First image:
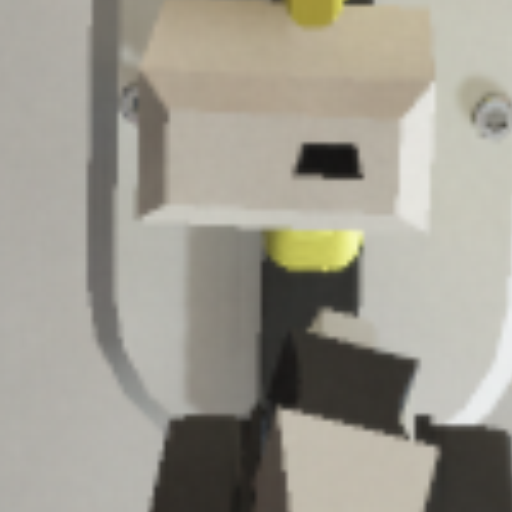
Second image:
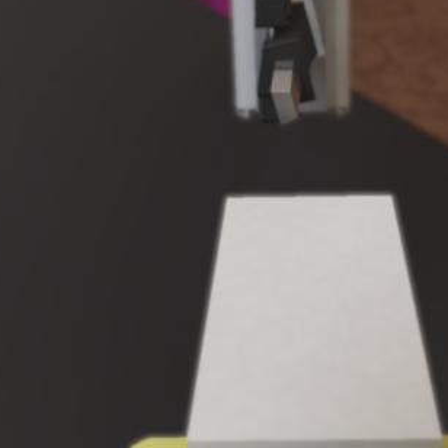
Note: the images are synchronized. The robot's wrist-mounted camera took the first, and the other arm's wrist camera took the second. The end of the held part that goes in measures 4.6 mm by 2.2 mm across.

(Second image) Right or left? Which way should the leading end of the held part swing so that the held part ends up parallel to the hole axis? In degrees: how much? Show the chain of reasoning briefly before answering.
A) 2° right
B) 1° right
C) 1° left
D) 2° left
Leading end at (285, 106)
30 mm back along its center line: (295, 17)
If it were straight, that would be at (288, 19)
The difference has a component of 6.9 px right
At about 6.49 px/mm, that's 6.9 / 6.49 = 1.1 mm
Its tail end leans asin(1.1 / 30) = 2° that way, so its leading end points left
Answer: A
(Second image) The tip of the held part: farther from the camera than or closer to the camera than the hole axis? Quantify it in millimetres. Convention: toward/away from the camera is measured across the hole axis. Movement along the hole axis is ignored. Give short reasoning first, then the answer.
The second image: leading end at (285, 106), hole at (314, 265)
The first image: leading end at (344, 328), hole at (328, 160)
Let g be the gap along the axis, d the offset away from the second image's camera, and s the offset to the right in the second image
s ≈ -3.0 mm
In the second image it looks 16.8 mm out along the axis: 0.6 g - 0.8 d - 0.03 s = 16.8
In the first image it looks 1.9 mm across the axis (right is positive): -1.0 d - 0.06 s = 1.9
Solving: g = 25.6 mm, d = -1.7 mm
Answer: Closer, 1.7 mm
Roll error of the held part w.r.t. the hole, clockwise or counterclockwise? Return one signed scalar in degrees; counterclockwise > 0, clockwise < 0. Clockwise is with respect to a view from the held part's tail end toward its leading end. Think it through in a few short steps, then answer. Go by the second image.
Across its leading end, its midline runs from (275, 108) to (294, 104)
Matched to the hole, that would run from (275, 106) to (294, 106)
So it's rolled about 14° clockwise
Answer: -14
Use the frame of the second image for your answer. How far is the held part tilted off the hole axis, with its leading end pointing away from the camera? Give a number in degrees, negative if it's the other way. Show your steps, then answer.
Leading end at (285, 106)
30 mm back along its center line: (295, 17)
If it were straight, that would be at (288, 19)
The difference has a component of 2.1 px closer to the camera
At about 6.15 px/mm, that's 2.1 / 6.15 = 0.3 mm
Its tail end leans asin(0.3 / 30) = 1° that way, so its leading end points farther from the camera
Answer: +1
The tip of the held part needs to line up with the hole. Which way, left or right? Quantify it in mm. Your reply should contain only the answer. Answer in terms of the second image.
Right, 3.0 mm
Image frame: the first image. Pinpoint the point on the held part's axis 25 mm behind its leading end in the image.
(340, 487)
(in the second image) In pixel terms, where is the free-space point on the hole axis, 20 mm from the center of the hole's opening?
(311, 145)
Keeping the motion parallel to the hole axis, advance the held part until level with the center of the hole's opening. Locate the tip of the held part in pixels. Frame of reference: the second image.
(278, 246)
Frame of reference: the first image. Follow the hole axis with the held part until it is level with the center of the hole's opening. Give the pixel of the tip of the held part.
(350, 197)
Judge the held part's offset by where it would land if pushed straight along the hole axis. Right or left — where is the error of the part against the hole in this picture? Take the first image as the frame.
Right
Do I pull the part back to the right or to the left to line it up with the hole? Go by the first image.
left
